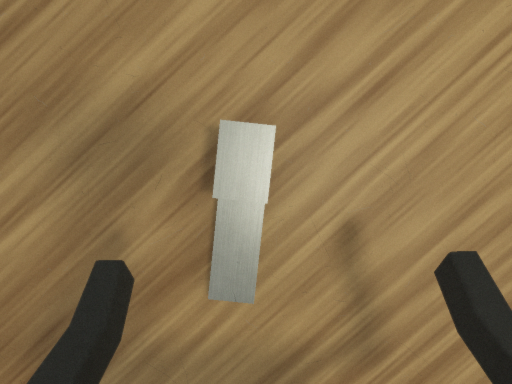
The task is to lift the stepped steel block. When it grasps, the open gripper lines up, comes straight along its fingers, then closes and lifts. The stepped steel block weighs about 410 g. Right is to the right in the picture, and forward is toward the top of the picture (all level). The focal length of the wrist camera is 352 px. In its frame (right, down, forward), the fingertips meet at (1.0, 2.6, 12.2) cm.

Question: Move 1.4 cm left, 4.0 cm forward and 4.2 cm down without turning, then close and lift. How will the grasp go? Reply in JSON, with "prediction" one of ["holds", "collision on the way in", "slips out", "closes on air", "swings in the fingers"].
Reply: {"prediction": "holds"}

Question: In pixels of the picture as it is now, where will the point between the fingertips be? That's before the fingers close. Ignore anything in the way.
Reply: (247, 155)

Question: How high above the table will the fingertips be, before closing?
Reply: 4.0 cm
